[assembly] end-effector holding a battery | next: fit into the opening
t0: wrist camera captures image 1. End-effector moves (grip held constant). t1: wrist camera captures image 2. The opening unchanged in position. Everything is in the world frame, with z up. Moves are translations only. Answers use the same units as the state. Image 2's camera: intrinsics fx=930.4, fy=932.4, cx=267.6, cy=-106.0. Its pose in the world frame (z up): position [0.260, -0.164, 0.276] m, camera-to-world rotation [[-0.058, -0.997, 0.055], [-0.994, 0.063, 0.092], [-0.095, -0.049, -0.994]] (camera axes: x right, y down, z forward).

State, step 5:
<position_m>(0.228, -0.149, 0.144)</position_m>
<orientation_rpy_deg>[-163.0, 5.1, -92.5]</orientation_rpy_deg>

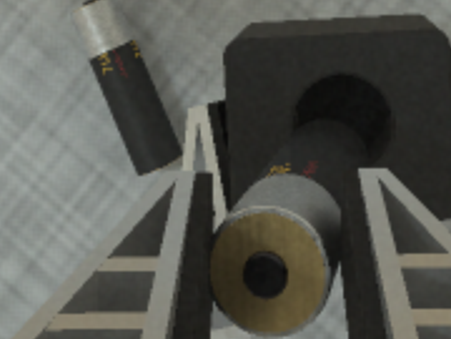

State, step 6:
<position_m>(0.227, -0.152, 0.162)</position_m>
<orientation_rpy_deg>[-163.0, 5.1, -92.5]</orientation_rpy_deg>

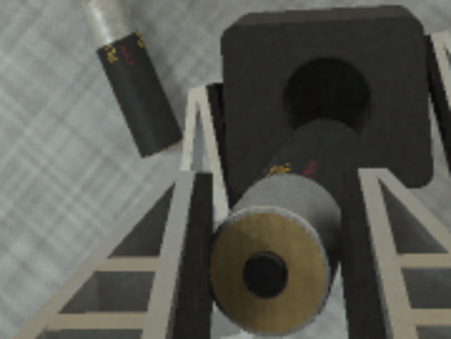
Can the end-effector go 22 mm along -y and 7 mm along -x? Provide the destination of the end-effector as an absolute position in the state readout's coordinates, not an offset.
(0.220, -0.174, 0.162)
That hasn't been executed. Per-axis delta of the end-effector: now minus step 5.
(-0.001, -0.003, 0.018)
